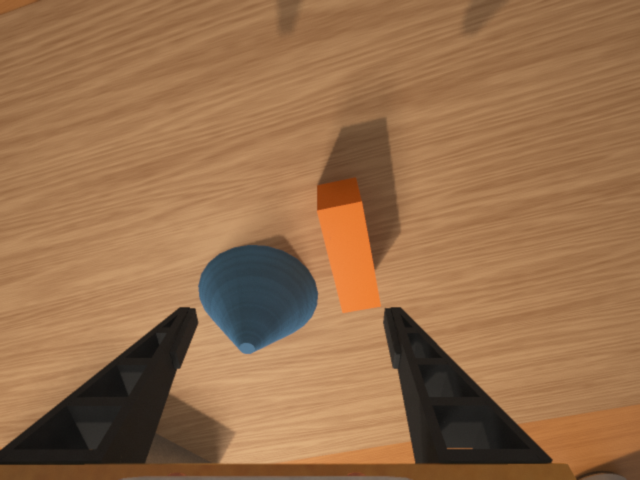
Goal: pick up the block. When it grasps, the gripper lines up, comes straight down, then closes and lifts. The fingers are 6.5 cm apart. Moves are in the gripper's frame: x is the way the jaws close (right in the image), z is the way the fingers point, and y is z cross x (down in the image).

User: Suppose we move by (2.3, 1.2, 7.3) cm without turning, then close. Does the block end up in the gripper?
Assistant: Yes.

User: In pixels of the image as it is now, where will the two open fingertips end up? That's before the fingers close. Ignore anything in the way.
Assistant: (282, 240) and (404, 240)

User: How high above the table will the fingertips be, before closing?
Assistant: 1.2 cm
